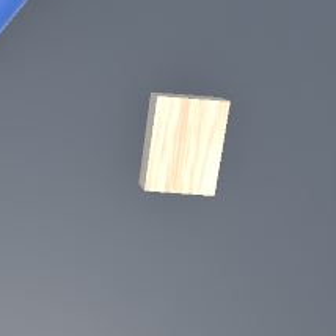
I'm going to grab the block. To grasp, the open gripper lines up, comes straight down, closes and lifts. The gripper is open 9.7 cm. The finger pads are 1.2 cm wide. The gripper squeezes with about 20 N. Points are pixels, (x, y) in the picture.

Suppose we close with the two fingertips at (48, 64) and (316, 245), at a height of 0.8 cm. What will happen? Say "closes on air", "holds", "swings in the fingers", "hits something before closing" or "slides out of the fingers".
holds
